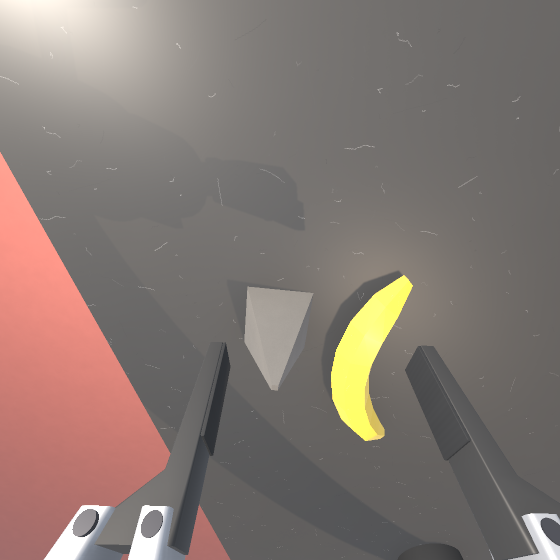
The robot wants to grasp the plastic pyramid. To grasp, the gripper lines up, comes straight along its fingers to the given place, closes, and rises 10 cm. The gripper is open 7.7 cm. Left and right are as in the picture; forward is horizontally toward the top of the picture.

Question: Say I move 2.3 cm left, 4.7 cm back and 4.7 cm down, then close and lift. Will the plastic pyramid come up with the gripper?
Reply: Yes

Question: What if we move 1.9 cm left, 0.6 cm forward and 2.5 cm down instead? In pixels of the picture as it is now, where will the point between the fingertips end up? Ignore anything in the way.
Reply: [275, 314]

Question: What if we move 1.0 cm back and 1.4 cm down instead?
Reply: [314, 355]

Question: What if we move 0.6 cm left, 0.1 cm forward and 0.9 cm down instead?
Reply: [304, 341]

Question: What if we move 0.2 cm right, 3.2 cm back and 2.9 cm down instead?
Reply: [312, 367]

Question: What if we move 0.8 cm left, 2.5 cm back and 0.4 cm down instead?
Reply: [297, 394]

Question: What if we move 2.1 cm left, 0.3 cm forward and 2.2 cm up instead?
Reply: [266, 391]

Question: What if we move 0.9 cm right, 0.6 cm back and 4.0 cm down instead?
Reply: [324, 319]

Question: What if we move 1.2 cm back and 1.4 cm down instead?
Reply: [314, 358]
